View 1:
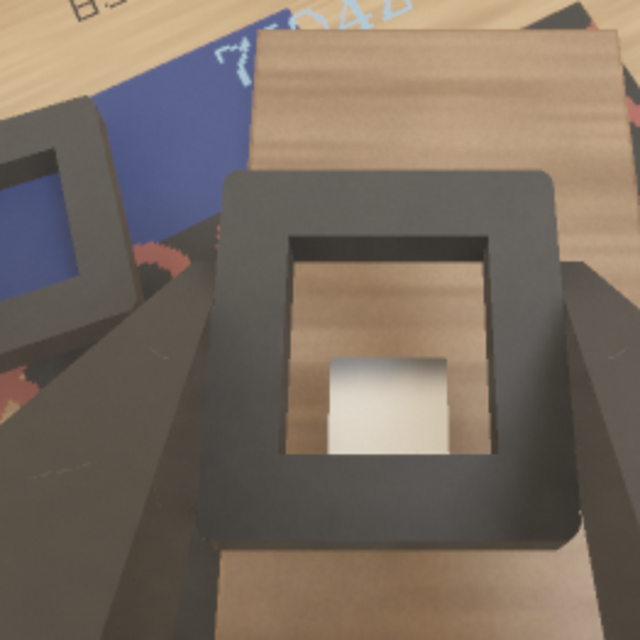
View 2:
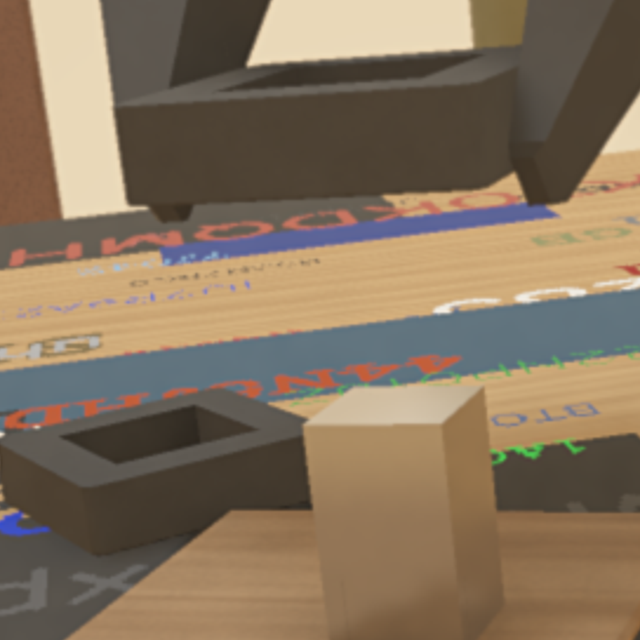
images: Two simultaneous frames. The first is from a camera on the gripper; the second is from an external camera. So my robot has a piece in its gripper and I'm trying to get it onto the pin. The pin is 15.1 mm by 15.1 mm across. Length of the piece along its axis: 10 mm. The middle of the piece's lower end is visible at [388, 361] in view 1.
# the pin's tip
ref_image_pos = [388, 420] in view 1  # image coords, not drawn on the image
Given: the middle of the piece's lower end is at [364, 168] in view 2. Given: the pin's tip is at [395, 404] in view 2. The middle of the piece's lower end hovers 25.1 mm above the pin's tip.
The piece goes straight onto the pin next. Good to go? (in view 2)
Yes. It's lined up and straight, so slide it straight on.
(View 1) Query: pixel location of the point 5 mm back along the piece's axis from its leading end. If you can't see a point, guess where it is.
[388, 350]
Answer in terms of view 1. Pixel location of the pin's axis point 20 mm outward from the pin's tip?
[388, 386]
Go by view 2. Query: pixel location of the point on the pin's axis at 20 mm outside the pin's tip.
[375, 215]
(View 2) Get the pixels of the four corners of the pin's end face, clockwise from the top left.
[302, 424], [353, 387], [484, 385], [441, 423]
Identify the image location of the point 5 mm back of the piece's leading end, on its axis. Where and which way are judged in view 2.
[359, 118]
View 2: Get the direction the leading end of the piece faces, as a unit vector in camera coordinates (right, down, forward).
[0.09, 0.95, 0.30]
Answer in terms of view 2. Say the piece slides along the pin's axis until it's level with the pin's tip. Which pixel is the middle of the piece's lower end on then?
[390, 408]
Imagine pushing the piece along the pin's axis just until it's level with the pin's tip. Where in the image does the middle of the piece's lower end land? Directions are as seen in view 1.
[388, 407]
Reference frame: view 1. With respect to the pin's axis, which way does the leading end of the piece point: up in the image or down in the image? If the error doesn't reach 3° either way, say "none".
none
